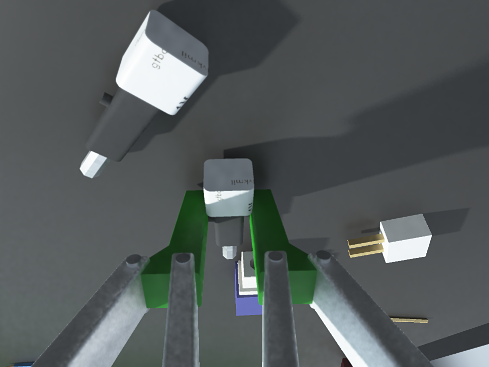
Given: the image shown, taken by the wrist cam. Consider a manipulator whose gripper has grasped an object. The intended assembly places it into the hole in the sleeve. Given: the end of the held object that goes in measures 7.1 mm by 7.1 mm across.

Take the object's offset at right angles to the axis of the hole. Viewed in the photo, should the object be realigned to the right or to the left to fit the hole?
Right
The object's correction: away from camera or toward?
Away from the camera.
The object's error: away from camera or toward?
Toward the camera.
